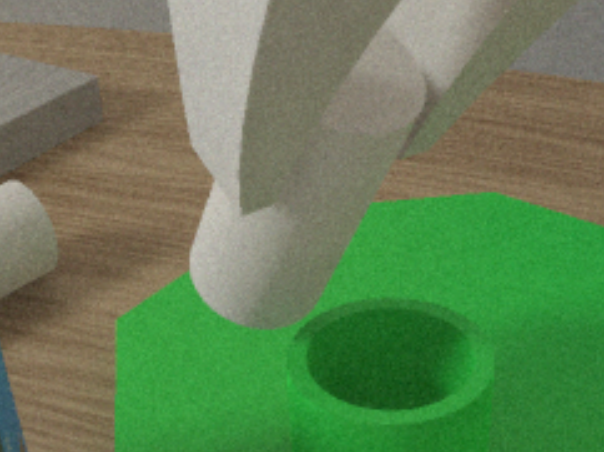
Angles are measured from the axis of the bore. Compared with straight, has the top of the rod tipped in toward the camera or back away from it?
It has tipped 23 degrees in toward the camera.
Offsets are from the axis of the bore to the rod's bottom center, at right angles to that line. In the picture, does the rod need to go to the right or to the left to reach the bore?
It needs to go to the right.
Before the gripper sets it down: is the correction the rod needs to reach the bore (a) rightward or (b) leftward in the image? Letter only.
a
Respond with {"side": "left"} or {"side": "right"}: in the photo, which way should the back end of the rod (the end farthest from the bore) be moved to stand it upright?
{"side": "left"}
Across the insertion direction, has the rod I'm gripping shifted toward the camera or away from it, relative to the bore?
It has shifted away from the camera.
